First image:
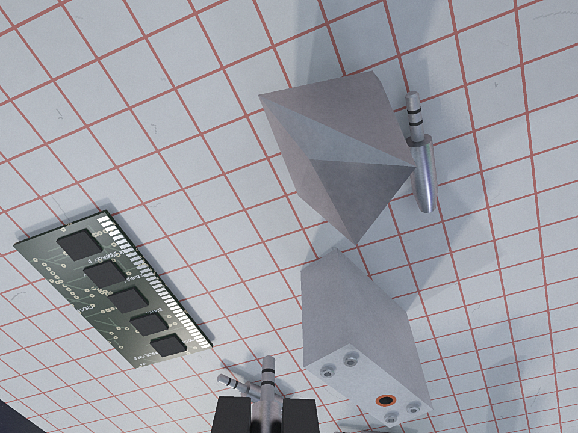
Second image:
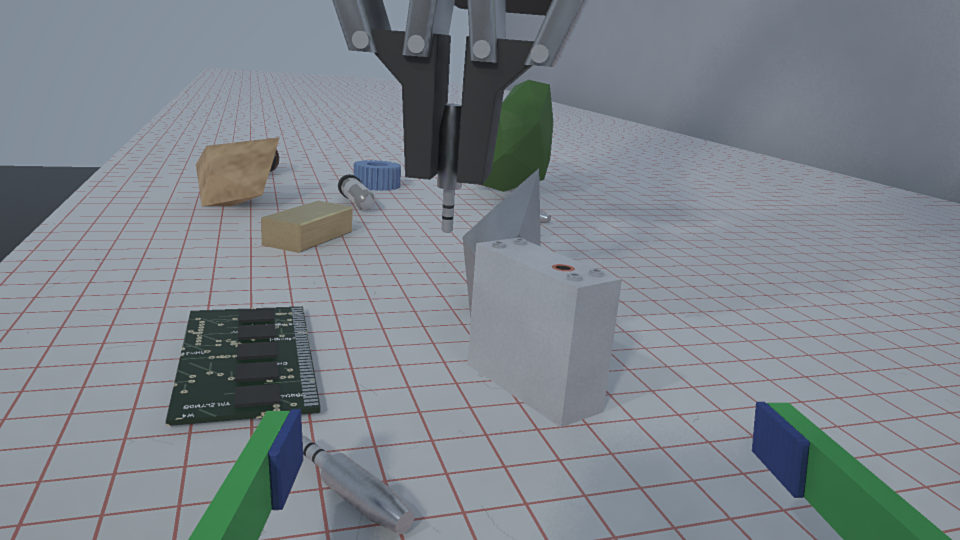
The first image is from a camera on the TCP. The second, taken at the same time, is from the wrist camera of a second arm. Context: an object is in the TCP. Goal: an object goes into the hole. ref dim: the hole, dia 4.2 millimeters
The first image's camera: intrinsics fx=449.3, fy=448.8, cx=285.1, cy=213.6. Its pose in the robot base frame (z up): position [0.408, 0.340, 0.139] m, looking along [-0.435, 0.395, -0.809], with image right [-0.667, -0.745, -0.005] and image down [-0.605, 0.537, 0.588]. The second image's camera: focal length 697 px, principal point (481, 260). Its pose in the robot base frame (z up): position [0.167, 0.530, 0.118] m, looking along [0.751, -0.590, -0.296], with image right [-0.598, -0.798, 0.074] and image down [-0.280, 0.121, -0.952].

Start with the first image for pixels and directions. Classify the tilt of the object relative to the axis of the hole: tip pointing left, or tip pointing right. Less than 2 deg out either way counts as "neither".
neither
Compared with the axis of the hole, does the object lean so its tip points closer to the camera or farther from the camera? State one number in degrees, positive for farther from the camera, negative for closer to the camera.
-3
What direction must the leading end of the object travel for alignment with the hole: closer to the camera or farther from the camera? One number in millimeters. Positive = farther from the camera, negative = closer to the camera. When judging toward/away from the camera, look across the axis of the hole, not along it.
25.5
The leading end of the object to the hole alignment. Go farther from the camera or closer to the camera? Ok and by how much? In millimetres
Farther, 25.5 mm
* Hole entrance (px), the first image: (385, 400)
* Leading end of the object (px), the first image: (268, 358)
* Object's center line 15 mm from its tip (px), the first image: (266, 411)
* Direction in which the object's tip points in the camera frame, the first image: [0.01, -0.63, 0.78]
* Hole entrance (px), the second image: (563, 267)
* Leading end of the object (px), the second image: (447, 231)
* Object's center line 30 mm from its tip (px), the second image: (452, 132)
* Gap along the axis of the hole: 1.1 mm
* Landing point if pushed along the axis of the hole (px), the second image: (446, 235)
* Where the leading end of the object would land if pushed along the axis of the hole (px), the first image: (269, 354)
